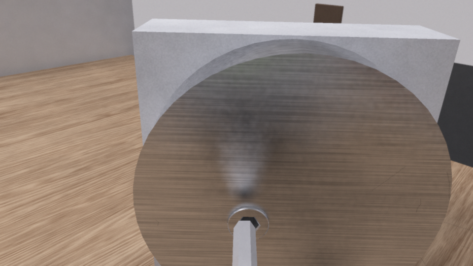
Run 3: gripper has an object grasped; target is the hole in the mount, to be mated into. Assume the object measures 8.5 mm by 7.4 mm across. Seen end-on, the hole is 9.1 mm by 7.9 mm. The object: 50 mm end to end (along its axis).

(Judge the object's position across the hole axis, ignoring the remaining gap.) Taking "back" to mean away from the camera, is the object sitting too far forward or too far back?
too far forward
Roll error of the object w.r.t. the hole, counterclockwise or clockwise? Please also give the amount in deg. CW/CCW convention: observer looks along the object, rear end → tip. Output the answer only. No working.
2 degrees counterclockwise
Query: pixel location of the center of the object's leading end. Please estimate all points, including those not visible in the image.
(244, 227)
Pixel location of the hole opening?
(248, 225)
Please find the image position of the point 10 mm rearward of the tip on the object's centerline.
(244, 245)
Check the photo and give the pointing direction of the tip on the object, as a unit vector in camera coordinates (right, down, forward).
[0.01, -0.42, 0.91]
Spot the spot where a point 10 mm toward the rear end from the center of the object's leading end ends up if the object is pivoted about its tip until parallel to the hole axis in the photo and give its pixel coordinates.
(244, 245)
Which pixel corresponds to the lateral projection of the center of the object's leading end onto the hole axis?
(248, 240)
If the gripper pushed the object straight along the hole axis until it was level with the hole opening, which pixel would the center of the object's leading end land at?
(244, 213)
